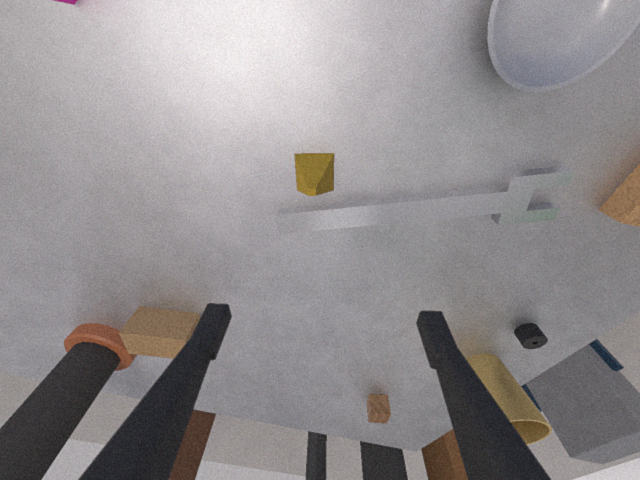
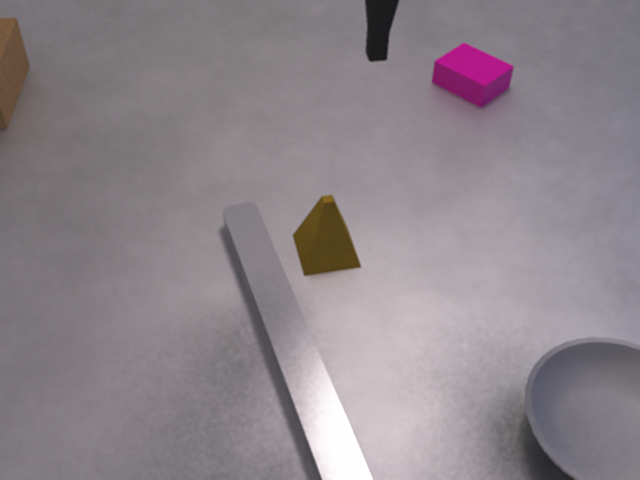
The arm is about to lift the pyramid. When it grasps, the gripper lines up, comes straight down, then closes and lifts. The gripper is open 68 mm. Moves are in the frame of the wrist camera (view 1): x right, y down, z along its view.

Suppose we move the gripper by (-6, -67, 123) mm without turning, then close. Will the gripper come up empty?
No.
